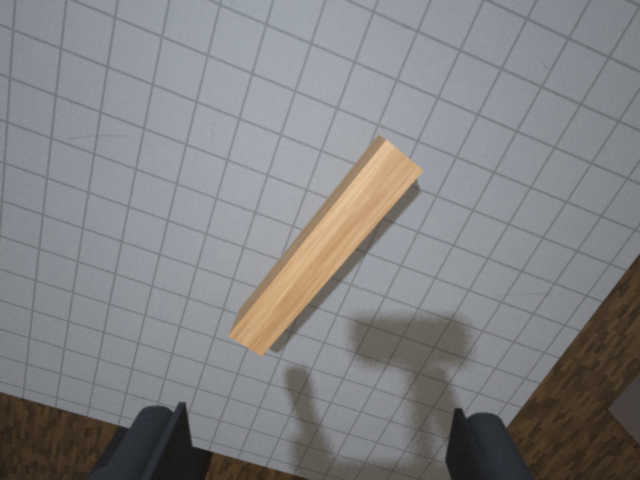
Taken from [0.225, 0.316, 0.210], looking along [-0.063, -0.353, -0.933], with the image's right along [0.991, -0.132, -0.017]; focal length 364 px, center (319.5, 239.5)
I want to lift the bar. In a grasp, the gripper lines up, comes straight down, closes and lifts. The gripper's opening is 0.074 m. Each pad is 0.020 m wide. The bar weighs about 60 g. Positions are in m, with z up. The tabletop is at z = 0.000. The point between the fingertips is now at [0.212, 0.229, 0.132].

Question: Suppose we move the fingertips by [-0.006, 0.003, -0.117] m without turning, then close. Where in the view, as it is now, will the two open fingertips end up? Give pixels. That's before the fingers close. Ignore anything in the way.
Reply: [248, 257] and [374, 259]

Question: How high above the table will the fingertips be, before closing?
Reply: 0.015 m

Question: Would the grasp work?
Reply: Yes.

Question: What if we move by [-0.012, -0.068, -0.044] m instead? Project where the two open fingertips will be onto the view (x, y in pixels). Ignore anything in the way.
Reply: [236, 458] and [395, 461]

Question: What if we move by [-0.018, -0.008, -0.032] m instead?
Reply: [177, 376] and [373, 380]
